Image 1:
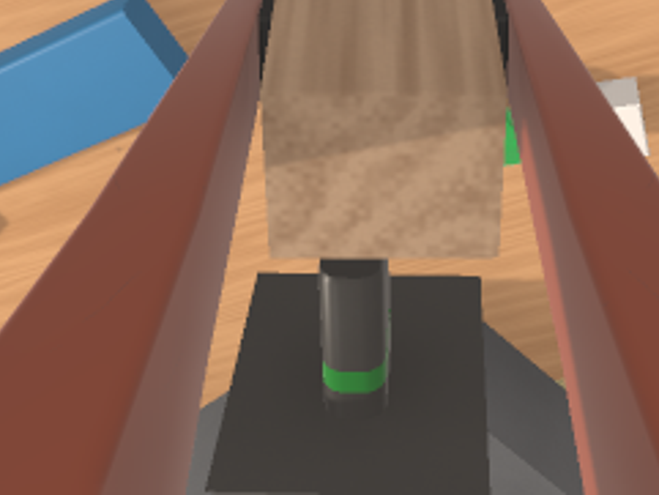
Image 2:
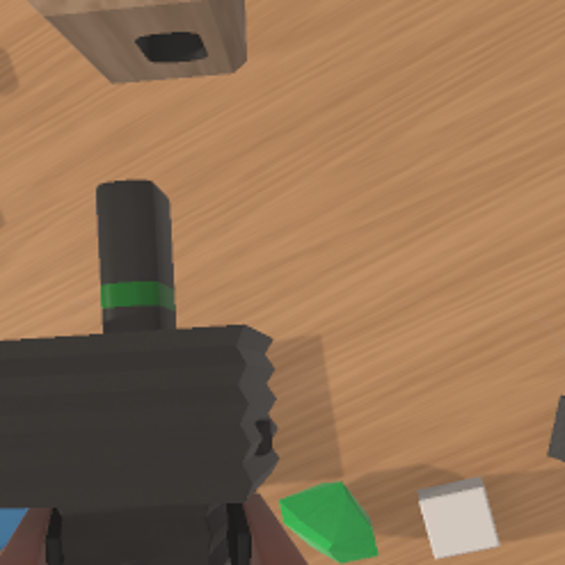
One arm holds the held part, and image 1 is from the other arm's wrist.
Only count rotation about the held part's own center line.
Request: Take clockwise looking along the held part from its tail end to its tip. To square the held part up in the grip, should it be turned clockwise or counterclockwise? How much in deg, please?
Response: Clockwise, 13°
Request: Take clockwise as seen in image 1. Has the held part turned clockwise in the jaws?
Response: Yes
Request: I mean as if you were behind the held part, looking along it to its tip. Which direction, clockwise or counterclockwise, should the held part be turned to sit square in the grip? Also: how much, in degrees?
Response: Clockwise, 13°
